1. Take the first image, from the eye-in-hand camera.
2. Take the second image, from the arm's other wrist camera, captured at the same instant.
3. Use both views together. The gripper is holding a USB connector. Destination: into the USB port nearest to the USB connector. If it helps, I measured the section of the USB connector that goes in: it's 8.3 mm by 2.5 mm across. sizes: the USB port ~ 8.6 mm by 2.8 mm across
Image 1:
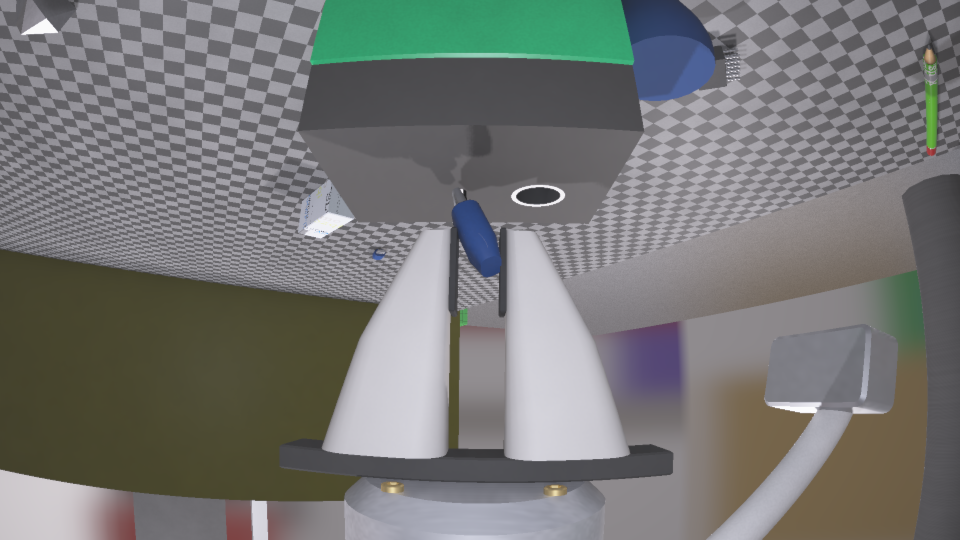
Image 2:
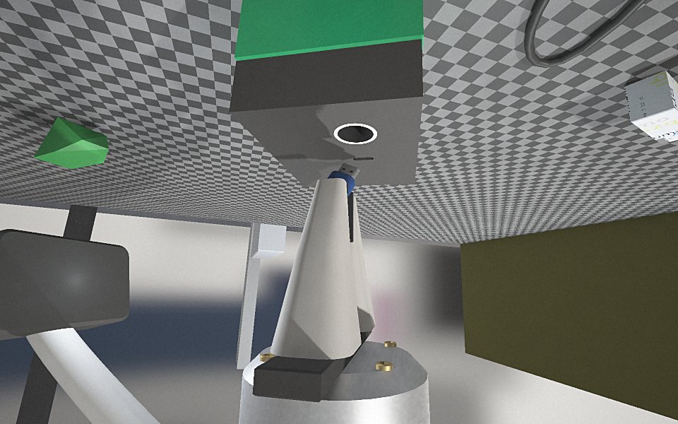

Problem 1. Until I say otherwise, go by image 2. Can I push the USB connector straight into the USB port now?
No. Swing the USB connector's rear end 25.5 degrees right and 18.6 degrees away from the camera, pivoting on its tip. Shift the USB connector 5.0 mm right and 1.8 mm toward the camera. Then push it straight in.
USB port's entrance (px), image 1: (461, 195)
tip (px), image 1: (457, 198)
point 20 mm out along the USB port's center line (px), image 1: (460, 262)
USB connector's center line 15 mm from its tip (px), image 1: (476, 235)
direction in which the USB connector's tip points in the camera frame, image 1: [-0.35, -0.73, 0.58]
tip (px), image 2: (351, 166)
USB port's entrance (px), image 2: (363, 158)
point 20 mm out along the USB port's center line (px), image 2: (362, 204)
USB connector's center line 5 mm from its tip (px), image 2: (345, 175)
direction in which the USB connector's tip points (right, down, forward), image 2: [0.48, -0.75, 0.45]
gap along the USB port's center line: 3.1 mm
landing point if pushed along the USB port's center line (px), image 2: (351, 160)
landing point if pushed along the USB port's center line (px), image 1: (457, 187)
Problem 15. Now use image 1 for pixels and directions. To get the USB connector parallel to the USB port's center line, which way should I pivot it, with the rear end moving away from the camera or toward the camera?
away
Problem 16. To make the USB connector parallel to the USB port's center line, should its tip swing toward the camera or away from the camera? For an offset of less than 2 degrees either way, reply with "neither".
toward
